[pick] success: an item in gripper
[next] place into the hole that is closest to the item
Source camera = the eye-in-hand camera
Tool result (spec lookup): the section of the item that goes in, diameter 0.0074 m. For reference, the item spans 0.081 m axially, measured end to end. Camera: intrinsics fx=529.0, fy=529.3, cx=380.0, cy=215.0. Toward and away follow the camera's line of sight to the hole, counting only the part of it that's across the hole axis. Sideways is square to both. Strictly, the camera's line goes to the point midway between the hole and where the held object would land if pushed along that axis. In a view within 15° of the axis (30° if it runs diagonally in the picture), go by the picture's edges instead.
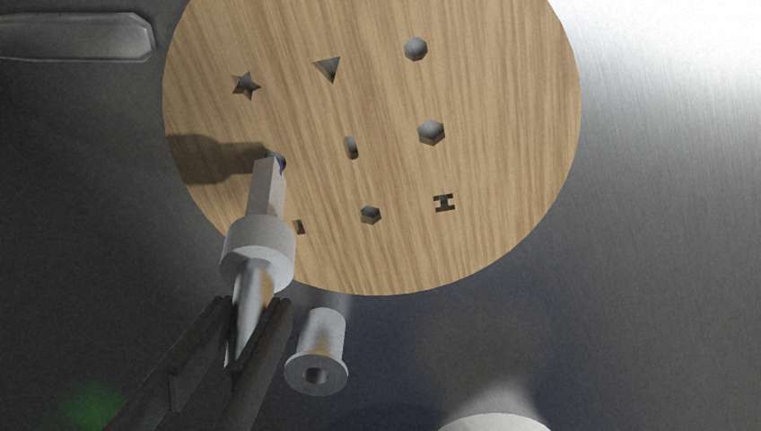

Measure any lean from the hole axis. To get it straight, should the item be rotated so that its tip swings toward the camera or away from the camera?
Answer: Away from the camera
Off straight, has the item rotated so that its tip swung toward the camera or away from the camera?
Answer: Toward the camera
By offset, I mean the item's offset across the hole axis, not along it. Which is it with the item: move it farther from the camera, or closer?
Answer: Move it farther from the camera, 1.5 mm.
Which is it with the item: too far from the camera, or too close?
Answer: Too close to the camera, 1.5 mm.
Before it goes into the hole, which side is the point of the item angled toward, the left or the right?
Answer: It's angled toward the left.
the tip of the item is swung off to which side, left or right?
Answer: left
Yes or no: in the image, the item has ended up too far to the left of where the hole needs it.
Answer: Yes
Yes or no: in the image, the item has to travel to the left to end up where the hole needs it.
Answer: No
